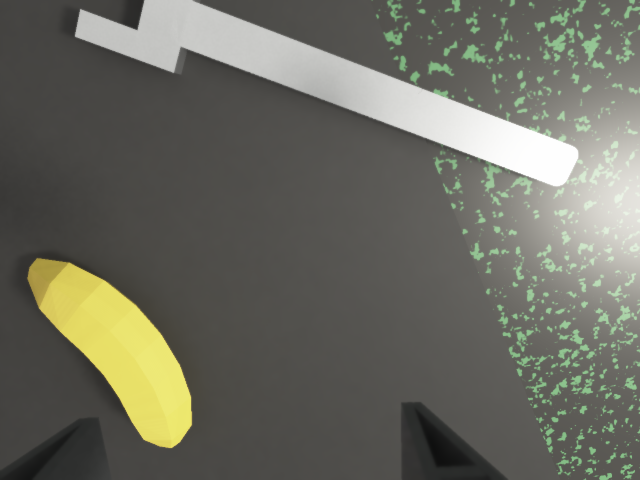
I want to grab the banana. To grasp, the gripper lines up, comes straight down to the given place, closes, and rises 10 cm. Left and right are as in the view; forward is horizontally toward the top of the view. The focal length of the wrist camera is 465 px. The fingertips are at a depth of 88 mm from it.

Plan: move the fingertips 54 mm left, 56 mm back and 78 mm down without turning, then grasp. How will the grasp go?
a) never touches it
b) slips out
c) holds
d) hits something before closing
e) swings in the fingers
a

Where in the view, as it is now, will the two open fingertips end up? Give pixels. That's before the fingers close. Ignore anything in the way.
(71, 432) and (217, 425)

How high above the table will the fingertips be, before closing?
29 mm
